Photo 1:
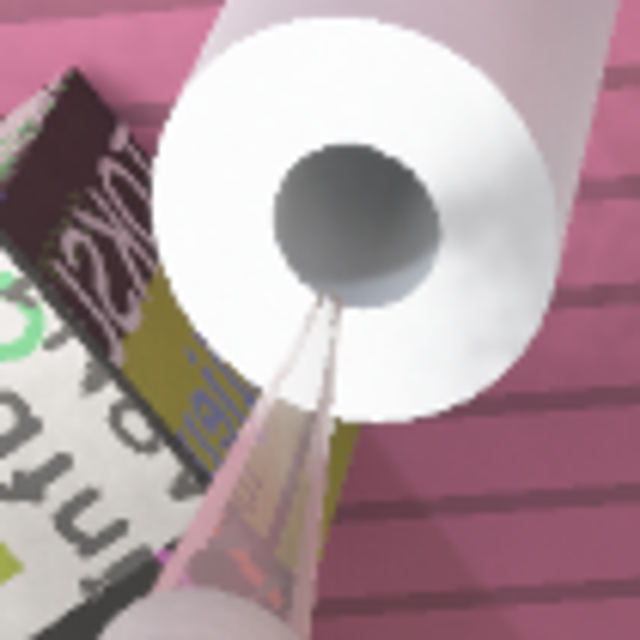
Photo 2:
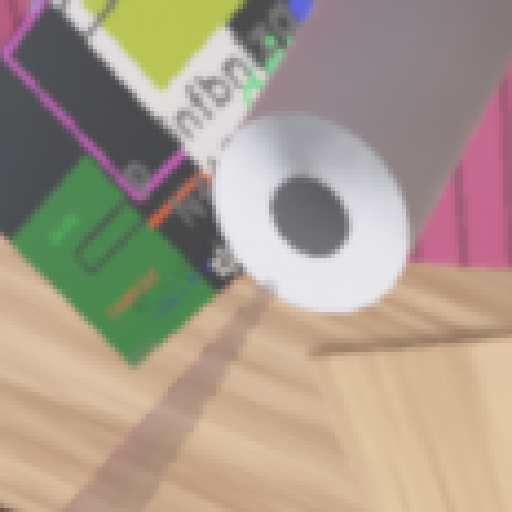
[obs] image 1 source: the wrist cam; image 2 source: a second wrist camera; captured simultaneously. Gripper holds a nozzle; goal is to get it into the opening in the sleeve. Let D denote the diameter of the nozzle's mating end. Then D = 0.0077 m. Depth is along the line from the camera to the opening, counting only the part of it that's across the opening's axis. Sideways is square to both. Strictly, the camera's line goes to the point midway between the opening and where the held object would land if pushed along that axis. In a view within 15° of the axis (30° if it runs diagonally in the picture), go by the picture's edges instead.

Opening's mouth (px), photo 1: [356, 227]
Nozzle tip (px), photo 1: [328, 305]
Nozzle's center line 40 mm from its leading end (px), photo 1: [233, 609]
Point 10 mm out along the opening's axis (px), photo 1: [331, 300]
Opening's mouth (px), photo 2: [309, 218]
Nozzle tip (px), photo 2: [271, 286]
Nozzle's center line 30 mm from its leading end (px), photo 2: [129, 479]
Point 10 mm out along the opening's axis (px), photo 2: [273, 281]
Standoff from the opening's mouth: 10.7 mm
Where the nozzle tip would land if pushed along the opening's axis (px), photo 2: [309, 218]
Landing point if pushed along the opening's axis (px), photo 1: [355, 227]
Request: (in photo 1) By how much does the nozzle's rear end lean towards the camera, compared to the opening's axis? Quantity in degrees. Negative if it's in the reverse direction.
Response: 5
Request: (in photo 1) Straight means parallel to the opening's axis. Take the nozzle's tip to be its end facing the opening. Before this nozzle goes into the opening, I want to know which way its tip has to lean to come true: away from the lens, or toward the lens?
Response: Toward the lens
